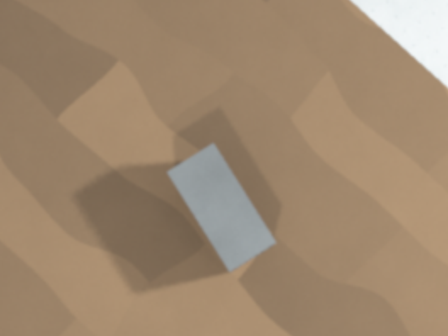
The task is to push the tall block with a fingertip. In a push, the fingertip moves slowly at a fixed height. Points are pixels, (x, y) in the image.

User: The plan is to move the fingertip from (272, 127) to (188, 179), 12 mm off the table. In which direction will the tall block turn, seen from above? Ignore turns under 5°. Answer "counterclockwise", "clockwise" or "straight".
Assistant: counterclockwise
